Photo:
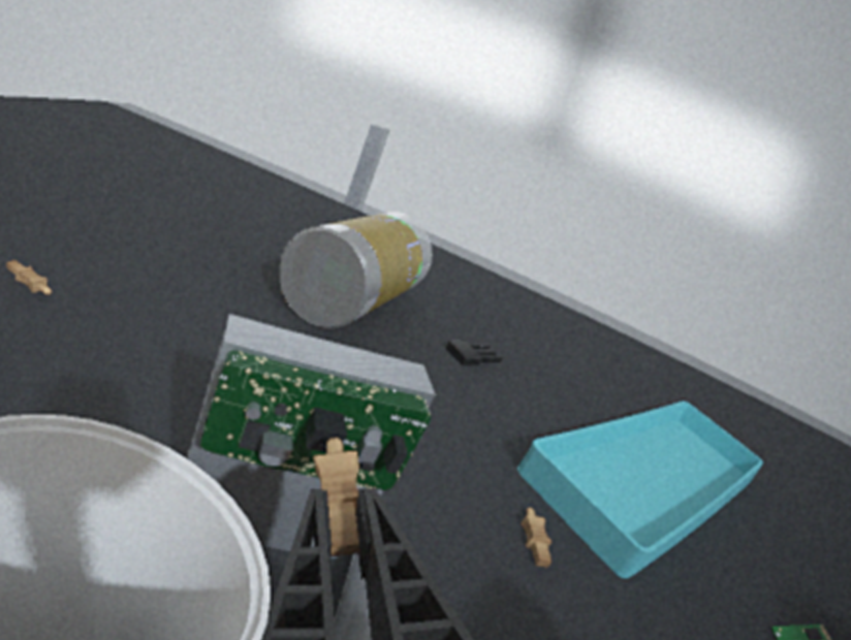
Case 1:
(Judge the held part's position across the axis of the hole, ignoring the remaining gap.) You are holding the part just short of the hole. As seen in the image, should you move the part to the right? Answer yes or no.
No
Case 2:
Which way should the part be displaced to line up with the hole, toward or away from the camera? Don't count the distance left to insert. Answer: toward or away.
away
